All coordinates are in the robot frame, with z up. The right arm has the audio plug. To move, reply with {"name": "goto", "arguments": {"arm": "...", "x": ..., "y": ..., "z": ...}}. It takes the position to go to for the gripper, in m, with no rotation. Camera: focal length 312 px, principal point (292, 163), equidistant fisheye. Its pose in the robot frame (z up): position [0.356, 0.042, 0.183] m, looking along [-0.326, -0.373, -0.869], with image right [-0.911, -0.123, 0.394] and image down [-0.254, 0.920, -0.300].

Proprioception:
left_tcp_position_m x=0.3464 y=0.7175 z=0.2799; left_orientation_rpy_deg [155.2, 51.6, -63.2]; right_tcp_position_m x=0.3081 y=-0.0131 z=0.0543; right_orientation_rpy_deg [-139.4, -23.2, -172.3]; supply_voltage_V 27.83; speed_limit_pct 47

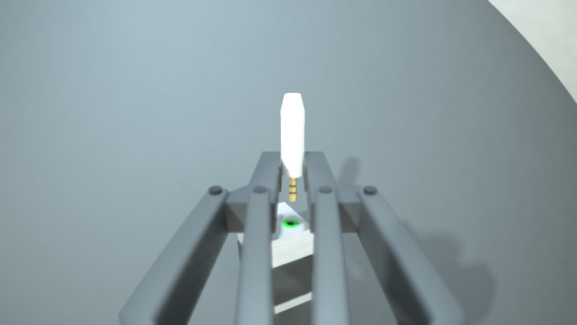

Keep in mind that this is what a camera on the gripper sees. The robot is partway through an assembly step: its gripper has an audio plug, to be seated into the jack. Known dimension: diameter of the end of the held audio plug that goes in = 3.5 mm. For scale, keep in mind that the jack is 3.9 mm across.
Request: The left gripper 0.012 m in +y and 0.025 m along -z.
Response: {"name": "goto", "arguments": {"arm": "left", "x": 0.3464, "y": 0.7295, "z": 0.2549}}
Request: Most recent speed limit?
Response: 47%
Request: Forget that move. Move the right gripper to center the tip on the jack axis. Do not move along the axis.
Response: {"name": "goto", "arguments": {"arm": "right", "x": 0.3095, "y": -0.0117, "z": 0.0551}}
